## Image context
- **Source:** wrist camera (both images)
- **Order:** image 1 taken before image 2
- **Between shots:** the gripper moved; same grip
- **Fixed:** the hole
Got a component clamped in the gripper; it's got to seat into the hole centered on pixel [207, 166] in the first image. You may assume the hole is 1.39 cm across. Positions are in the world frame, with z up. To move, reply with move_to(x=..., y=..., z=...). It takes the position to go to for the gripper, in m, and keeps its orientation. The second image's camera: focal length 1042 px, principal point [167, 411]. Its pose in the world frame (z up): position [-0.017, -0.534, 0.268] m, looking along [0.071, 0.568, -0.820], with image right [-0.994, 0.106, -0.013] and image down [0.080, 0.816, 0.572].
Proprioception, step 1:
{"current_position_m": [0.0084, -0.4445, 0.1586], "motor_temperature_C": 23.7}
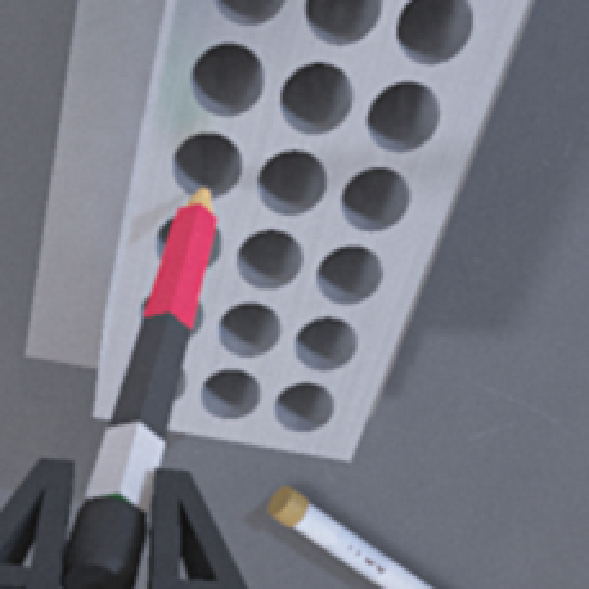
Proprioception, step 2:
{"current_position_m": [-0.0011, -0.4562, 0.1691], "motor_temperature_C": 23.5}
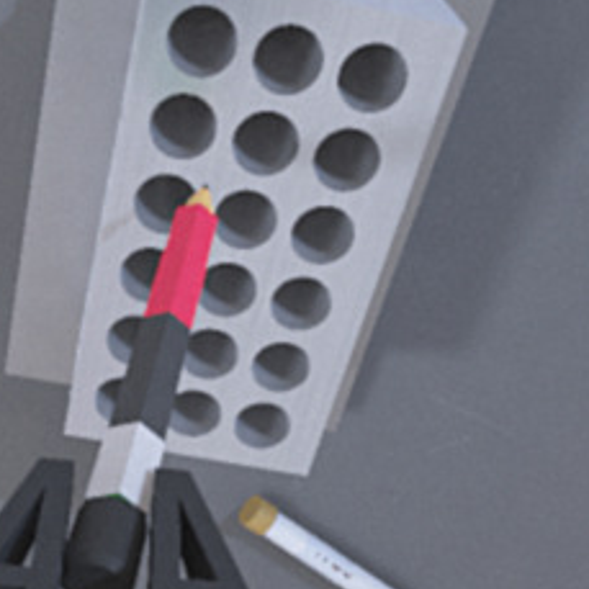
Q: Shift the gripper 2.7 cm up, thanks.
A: move_to(x=-0.0011, y=-0.4562, z=0.1961)

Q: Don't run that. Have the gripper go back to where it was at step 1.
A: move_to(x=0.0084, y=-0.4445, z=0.1586)
